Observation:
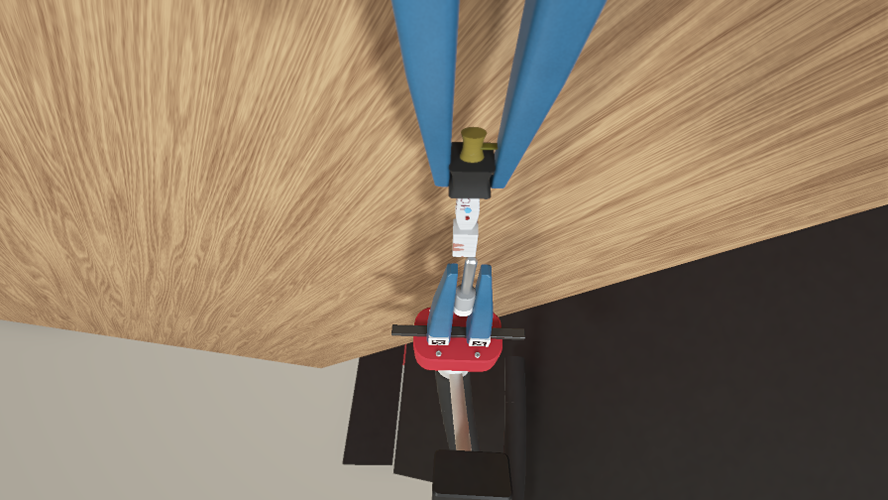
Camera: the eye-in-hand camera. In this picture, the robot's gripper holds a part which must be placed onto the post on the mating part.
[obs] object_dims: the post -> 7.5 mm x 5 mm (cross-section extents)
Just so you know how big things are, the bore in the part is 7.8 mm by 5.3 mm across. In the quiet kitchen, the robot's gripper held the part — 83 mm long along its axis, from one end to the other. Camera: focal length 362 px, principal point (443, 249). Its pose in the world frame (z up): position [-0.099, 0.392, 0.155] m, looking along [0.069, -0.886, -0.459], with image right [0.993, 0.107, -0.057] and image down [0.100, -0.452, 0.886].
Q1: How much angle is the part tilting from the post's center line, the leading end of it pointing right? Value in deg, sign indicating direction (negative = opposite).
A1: +2
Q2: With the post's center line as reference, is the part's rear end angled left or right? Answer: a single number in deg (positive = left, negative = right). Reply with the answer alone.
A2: +2
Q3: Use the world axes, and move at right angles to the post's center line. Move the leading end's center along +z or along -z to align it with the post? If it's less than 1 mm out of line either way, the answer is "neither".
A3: +z
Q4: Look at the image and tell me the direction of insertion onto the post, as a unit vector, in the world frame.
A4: [0.09, -0.99, 0.07]
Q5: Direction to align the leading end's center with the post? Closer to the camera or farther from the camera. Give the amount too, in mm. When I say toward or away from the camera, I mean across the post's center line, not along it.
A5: 5.3 mm closer
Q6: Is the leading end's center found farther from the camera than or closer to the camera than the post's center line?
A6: farther
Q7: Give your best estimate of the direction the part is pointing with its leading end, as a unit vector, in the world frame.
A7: [0.11, -0.99, 0.11]
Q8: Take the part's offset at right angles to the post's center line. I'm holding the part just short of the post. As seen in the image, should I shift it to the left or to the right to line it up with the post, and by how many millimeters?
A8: To the right, 5.4 mm
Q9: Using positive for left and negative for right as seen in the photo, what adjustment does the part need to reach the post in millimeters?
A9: -5.4 mm
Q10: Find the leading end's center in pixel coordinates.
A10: (463, 249)
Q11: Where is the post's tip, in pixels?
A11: (471, 258)
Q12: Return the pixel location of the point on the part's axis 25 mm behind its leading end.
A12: (466, 222)
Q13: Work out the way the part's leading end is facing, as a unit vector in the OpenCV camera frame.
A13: [0.00, 0.56, 0.83]
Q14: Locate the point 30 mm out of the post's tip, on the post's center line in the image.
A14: (476, 229)
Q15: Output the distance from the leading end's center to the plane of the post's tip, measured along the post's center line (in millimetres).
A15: 0.5
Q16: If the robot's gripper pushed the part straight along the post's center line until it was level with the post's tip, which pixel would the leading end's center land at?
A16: (463, 249)
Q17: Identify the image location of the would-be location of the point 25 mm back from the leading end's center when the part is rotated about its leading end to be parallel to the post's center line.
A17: (467, 224)
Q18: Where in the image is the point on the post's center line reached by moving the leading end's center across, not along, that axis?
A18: (471, 258)
